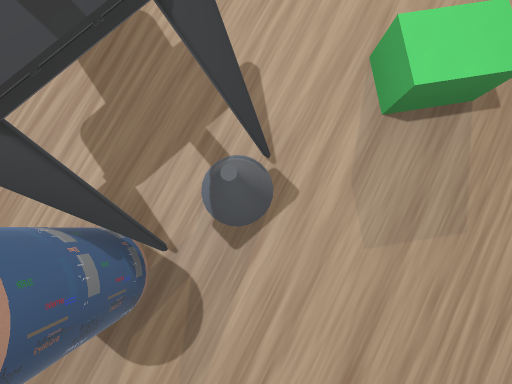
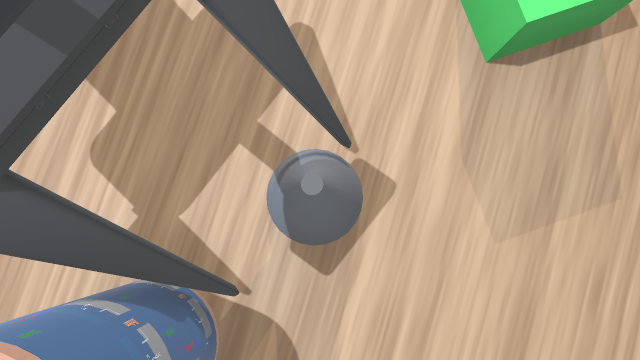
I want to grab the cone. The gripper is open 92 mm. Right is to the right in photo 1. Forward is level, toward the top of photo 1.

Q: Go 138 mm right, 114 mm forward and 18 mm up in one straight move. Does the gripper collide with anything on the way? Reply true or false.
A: true
